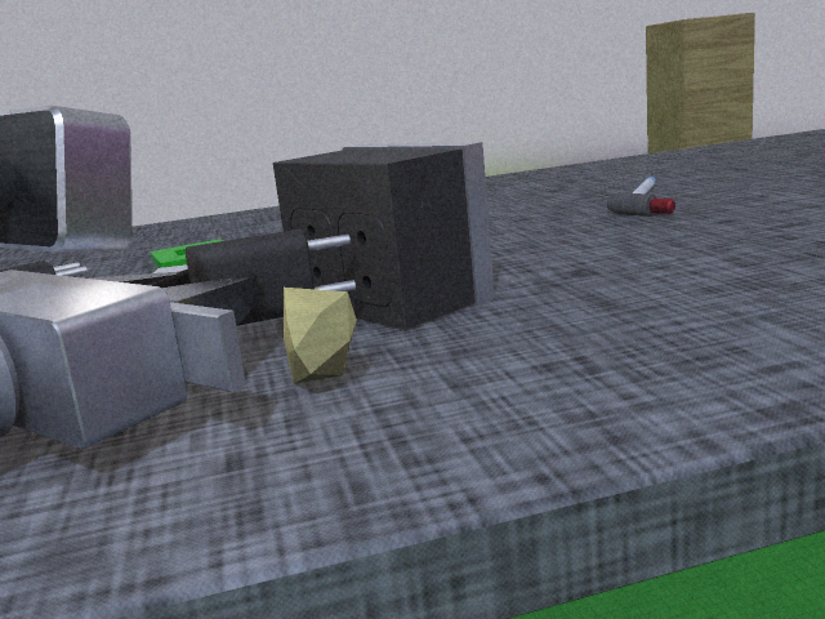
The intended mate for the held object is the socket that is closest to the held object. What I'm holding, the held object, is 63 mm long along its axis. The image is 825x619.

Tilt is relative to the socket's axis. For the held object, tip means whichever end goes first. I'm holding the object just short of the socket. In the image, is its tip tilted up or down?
Down
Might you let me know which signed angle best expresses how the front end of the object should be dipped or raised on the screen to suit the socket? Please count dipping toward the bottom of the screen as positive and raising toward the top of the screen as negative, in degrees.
-6°
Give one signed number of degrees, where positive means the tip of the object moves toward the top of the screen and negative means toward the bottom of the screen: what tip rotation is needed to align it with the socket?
6
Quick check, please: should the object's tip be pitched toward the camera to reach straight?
No
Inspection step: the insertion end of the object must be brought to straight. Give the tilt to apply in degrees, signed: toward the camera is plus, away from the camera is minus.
-21°
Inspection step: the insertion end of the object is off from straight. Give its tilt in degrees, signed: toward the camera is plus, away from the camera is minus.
21°
